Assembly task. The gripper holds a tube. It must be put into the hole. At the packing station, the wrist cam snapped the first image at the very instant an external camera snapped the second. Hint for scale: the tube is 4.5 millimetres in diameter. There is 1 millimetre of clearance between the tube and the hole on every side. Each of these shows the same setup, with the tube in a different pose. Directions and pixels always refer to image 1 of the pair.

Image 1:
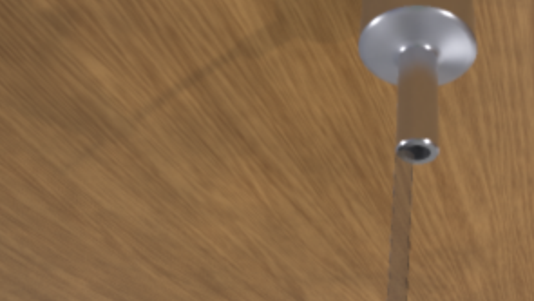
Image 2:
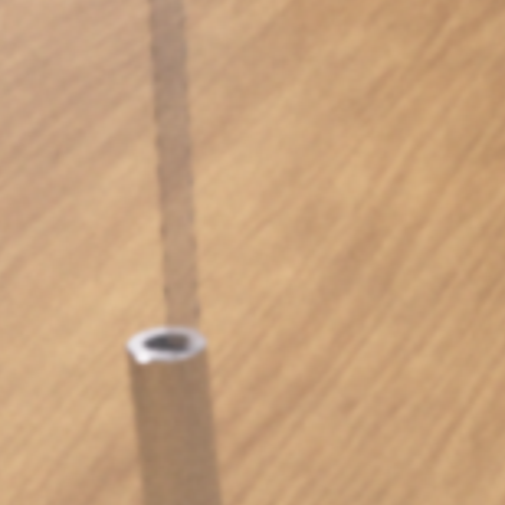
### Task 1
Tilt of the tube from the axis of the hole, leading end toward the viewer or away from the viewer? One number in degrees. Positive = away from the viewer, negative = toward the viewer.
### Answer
-3
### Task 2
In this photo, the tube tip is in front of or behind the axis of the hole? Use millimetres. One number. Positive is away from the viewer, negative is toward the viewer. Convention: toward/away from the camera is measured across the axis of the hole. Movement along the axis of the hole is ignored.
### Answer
-0.3

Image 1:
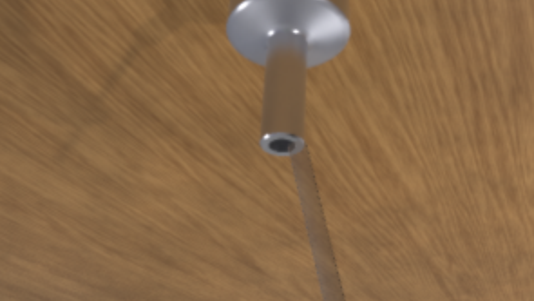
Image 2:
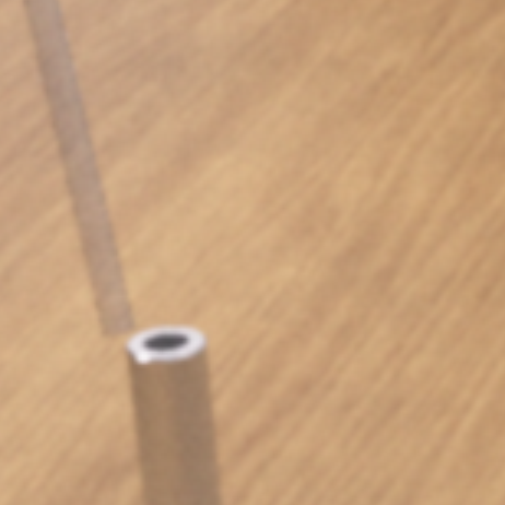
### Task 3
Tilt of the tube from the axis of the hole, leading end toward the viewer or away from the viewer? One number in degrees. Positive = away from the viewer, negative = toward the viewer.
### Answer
-3
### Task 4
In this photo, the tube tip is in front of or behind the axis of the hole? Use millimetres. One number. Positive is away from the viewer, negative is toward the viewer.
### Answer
-4.9

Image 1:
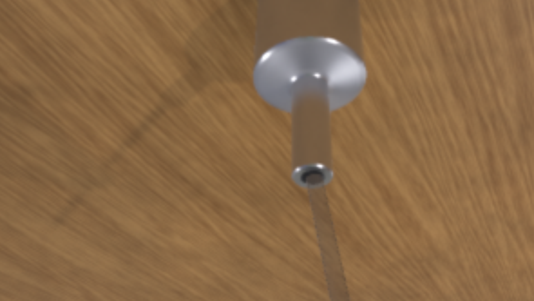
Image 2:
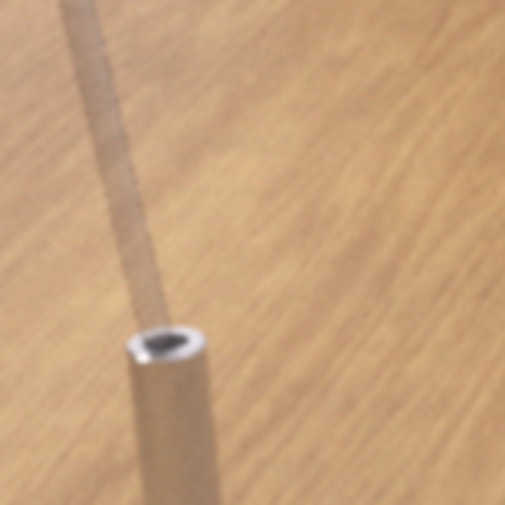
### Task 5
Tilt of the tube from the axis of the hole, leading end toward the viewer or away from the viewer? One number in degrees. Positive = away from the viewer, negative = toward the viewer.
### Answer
2
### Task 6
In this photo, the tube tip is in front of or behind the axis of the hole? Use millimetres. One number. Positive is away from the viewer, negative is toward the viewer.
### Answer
-1.2

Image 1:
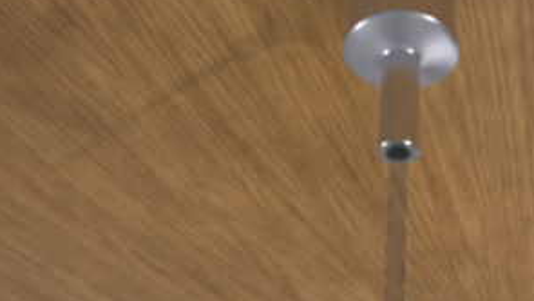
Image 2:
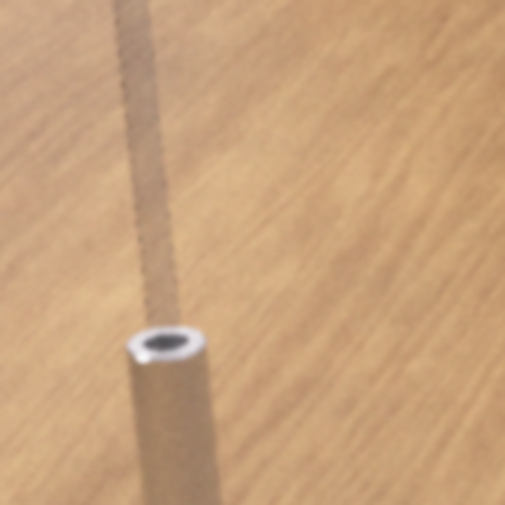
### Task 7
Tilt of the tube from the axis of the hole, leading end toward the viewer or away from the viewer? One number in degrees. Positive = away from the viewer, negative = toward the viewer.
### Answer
0
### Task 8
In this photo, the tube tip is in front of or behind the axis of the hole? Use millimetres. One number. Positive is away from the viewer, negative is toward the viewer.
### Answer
0.0
